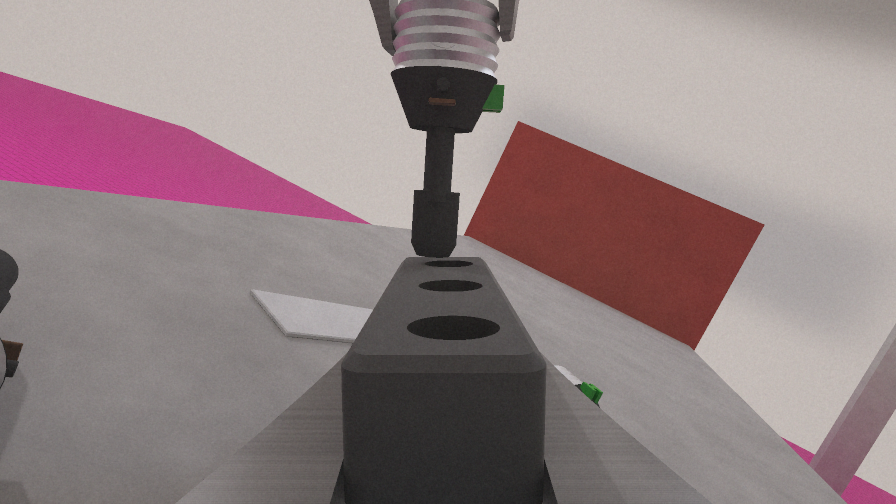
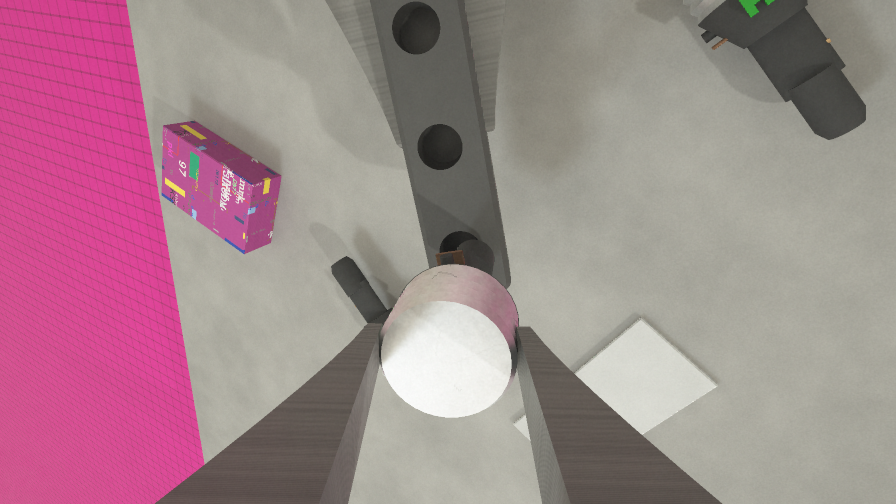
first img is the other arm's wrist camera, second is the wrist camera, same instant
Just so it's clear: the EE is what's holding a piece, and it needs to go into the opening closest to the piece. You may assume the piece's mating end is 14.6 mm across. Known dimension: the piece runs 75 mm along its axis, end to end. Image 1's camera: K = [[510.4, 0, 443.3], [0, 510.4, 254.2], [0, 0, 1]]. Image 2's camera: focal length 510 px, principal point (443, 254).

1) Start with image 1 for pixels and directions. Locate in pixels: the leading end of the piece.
(432, 255)

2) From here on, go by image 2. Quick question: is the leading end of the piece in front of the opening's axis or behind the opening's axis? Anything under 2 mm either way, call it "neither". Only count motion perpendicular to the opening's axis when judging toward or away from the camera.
neither

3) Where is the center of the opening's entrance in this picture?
(460, 251)

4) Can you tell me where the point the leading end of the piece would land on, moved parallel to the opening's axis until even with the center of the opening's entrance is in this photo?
(475, 253)

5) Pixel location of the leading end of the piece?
(475, 255)

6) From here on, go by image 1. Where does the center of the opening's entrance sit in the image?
(448, 263)

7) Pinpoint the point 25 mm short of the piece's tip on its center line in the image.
(437, 177)

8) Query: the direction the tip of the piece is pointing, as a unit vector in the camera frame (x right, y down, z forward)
[-0.07, 0.99, 0.14]

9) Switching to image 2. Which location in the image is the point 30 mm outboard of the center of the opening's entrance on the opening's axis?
(456, 281)

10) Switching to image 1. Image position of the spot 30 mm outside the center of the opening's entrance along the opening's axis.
(449, 168)

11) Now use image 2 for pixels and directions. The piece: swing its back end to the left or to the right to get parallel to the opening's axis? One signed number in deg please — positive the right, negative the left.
4

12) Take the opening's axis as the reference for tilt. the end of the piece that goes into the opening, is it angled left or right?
right

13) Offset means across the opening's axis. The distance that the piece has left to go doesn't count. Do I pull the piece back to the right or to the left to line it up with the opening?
left

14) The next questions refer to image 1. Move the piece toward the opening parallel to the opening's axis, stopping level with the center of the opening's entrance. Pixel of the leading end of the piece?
(432, 262)

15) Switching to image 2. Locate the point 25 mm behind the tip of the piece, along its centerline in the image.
(467, 280)

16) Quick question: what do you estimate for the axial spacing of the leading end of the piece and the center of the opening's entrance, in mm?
3 mm

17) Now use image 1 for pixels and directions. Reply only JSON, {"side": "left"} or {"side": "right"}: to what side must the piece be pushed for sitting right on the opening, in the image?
{"side": "right"}

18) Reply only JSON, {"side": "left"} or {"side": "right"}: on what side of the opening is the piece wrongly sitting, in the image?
{"side": "left"}
